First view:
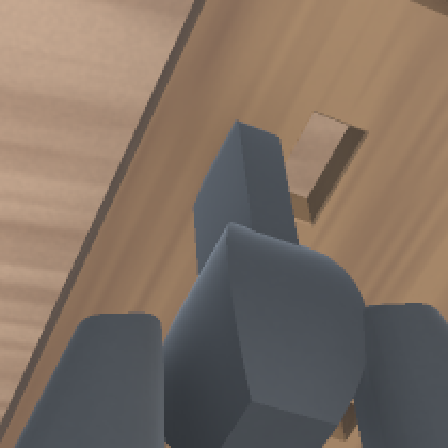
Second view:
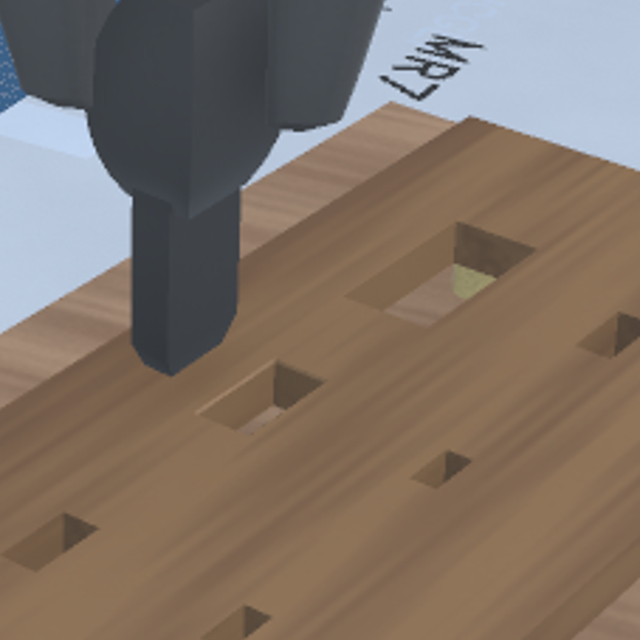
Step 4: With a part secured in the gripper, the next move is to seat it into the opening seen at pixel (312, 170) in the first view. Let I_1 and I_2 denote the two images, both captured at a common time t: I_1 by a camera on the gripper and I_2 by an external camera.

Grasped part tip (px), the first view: (233, 155)
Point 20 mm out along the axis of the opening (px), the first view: (337, 294)
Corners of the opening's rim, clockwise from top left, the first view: (314, 113), (365, 133), (311, 224), (261, 207)
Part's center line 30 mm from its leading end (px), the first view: (259, 372)
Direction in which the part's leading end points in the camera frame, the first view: [-0.07, -0.62, 0.78]
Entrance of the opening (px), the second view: (261, 396)
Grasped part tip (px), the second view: (183, 354)
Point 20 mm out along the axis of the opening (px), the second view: (267, 203)
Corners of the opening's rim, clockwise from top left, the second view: (197, 412), (274, 360), (325, 380), (248, 433)
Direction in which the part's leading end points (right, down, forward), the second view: [-0.02, 0.84, 0.54]
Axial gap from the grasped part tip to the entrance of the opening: 2 mm
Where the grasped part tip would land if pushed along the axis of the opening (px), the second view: (183, 368)
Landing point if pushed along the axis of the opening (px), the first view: (232, 147)
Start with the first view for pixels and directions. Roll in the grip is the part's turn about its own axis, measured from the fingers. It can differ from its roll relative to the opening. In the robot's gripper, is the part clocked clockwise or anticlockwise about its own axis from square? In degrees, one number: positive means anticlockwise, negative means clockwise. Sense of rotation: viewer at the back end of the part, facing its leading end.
-25
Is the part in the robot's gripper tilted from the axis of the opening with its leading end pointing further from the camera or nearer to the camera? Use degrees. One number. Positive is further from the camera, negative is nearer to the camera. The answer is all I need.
-2
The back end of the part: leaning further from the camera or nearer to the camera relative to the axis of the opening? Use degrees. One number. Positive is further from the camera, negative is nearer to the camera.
2
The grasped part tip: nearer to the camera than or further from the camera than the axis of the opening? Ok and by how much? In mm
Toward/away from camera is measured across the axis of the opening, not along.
Nearer, 4 mm
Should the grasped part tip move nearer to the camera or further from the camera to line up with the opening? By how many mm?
Further, 4 mm
